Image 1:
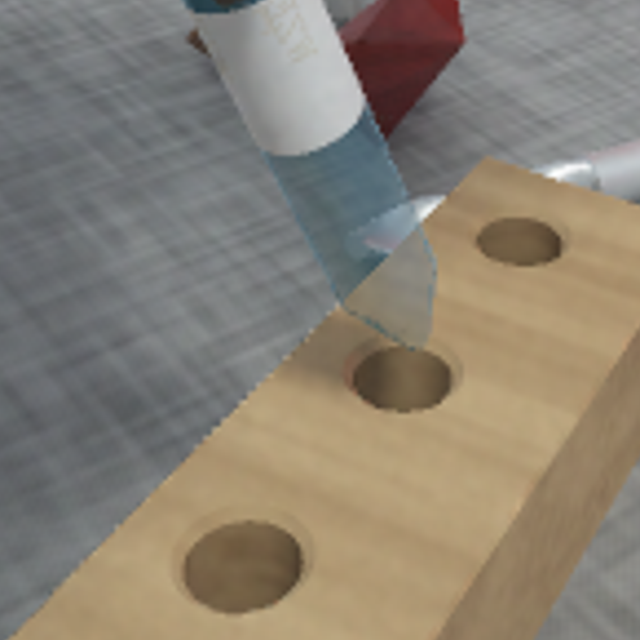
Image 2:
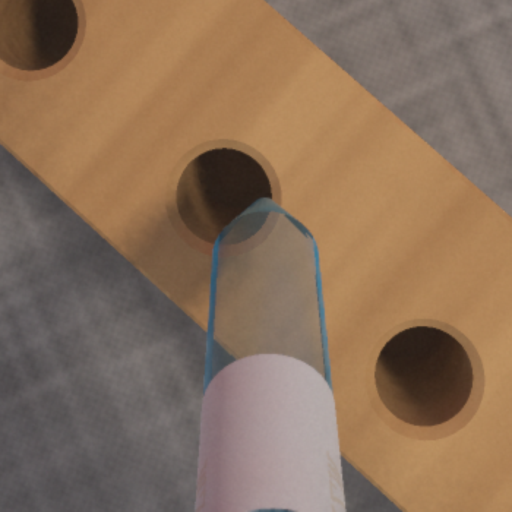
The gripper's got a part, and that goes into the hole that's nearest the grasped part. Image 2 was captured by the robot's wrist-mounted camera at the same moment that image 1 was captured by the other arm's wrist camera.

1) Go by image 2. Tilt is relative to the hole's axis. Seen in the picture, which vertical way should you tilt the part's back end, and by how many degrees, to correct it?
Up, 21°
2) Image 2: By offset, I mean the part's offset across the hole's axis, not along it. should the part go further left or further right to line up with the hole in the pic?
further left
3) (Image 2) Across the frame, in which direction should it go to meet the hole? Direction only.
left
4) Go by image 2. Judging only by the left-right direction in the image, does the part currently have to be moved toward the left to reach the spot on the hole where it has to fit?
Yes
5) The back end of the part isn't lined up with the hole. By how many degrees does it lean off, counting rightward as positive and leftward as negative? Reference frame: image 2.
+2°
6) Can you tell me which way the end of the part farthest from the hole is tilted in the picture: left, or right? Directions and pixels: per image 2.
Right
